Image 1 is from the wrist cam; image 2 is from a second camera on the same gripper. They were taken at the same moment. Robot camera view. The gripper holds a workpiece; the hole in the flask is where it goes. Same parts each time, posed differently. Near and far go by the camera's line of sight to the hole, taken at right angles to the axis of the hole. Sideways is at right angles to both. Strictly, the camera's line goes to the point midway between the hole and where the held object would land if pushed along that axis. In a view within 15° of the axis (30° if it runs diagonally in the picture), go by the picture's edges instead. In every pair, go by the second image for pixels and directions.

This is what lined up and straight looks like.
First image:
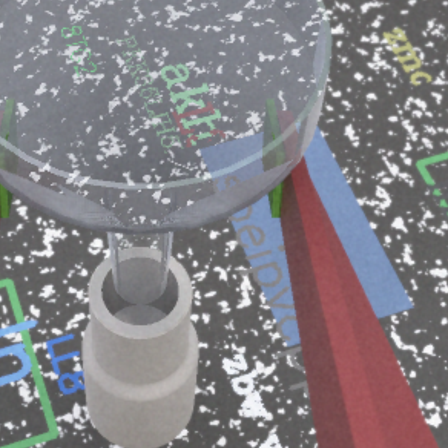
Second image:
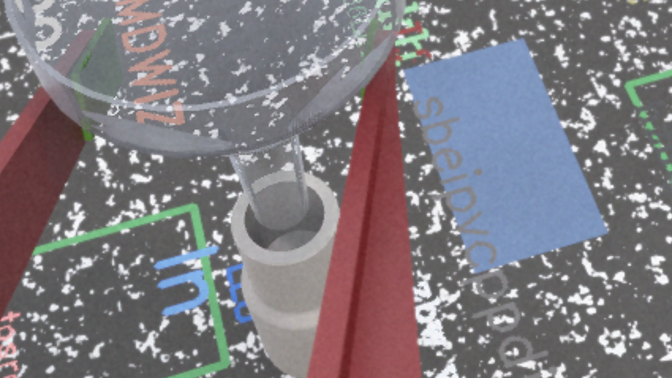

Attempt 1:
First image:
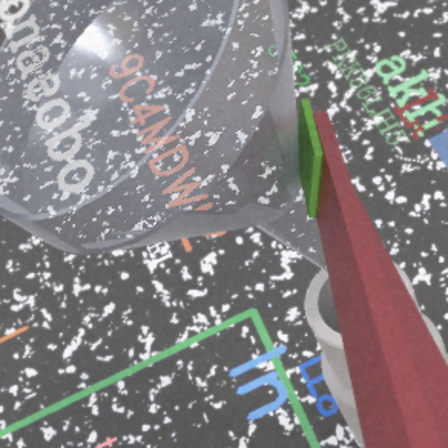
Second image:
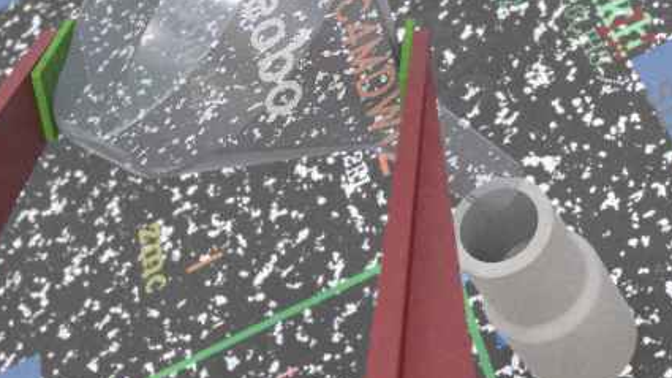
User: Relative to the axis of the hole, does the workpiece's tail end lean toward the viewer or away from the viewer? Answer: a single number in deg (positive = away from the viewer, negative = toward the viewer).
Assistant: 12

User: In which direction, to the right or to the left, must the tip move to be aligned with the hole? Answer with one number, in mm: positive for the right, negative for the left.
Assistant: -4
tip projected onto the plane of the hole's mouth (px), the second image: [512, 203]

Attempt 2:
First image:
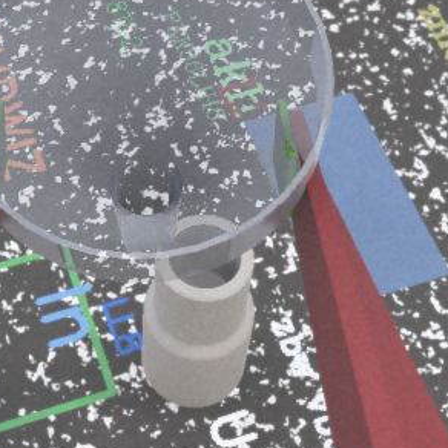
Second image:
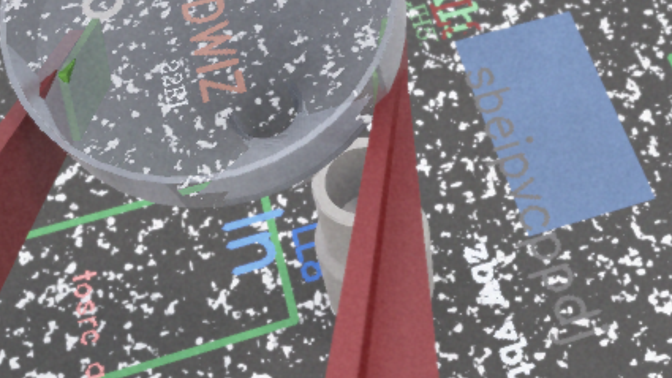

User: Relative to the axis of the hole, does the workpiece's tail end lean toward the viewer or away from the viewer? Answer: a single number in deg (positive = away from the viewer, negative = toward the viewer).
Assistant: -10

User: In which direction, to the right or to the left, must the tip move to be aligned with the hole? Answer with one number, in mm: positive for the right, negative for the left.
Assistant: 11
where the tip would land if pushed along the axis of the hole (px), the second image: [303, 188]

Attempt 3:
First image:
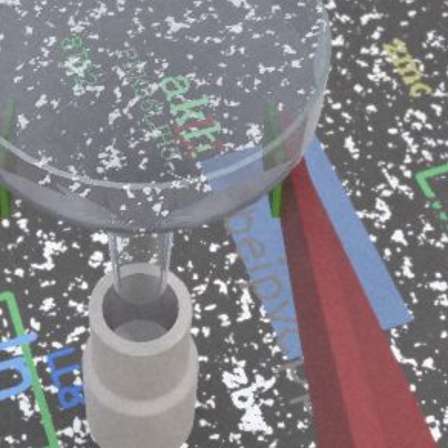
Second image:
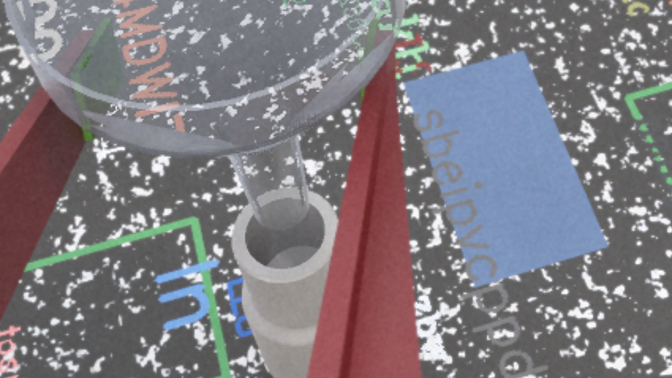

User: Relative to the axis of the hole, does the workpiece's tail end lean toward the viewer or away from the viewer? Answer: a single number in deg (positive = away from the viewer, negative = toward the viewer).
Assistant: 0

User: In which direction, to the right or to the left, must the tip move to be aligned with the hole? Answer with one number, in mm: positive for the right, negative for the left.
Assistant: -1
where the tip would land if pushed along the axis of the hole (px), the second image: [286, 221]
